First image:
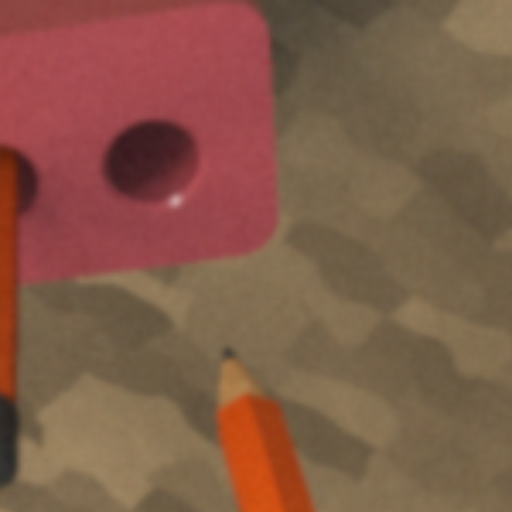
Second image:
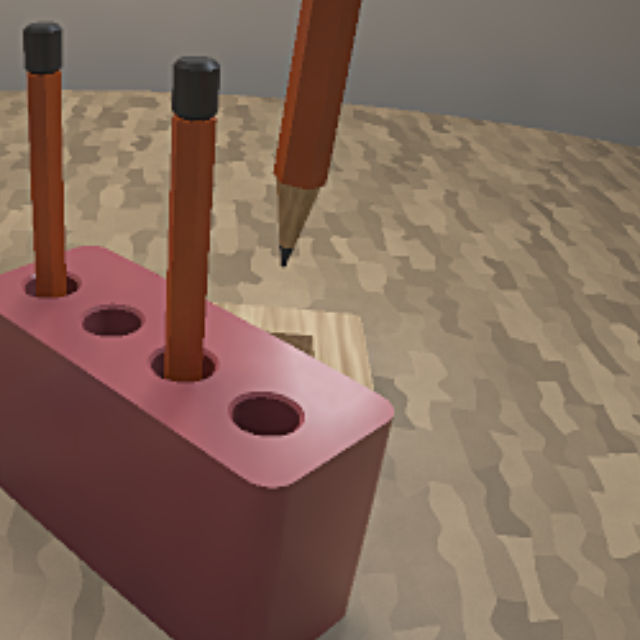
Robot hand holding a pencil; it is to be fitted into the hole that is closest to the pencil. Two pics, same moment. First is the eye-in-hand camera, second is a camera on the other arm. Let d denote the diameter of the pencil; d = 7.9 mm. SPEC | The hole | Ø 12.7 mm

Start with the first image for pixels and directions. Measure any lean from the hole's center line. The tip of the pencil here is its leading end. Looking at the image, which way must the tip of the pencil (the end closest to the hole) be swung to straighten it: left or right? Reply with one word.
right

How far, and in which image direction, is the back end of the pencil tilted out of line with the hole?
4° to the right

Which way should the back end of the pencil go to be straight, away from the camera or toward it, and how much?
Away from the camera, 2 degrees.

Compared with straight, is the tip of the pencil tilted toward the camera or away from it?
The tip is tilted 2° away from the camera.

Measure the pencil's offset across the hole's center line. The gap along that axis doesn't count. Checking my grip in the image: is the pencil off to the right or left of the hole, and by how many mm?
Right, 5 mm

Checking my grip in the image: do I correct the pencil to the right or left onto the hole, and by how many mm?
Left, 5 mm

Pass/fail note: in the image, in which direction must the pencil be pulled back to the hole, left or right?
Left

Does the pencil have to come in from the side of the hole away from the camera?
Yes

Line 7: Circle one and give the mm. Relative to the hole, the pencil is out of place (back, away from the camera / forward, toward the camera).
Back, away from the camera, 7 mm

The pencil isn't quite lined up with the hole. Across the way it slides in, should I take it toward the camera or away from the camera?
toward
